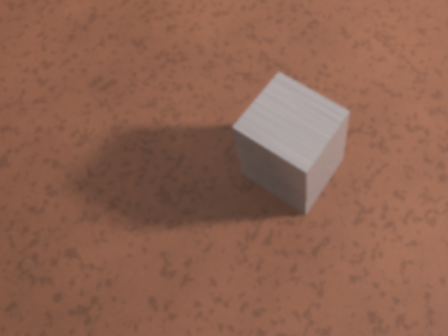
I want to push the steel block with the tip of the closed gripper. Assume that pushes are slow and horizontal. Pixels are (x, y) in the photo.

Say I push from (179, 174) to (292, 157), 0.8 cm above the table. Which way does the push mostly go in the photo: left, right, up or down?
right

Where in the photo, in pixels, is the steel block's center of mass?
(292, 144)

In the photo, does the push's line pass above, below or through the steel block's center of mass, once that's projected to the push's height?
Through it

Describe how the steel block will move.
It slides along with almost no turn.
